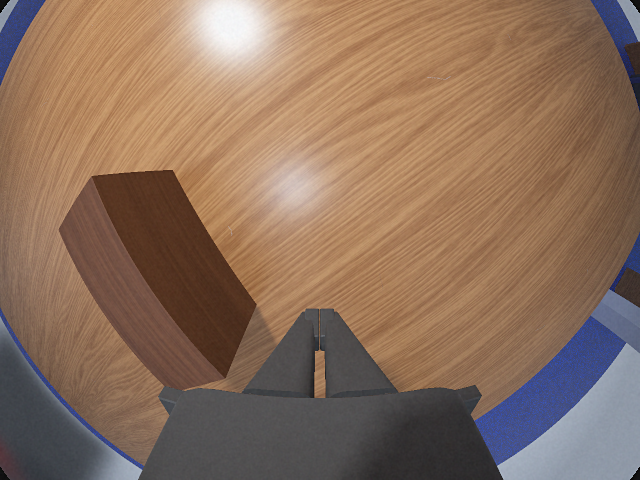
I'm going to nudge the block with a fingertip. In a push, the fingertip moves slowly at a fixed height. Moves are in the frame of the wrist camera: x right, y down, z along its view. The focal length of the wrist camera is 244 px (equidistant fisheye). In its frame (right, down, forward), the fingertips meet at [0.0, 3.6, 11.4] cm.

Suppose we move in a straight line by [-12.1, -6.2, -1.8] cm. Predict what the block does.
It slides, and turns counterclockwise by about 15° (seen from above).
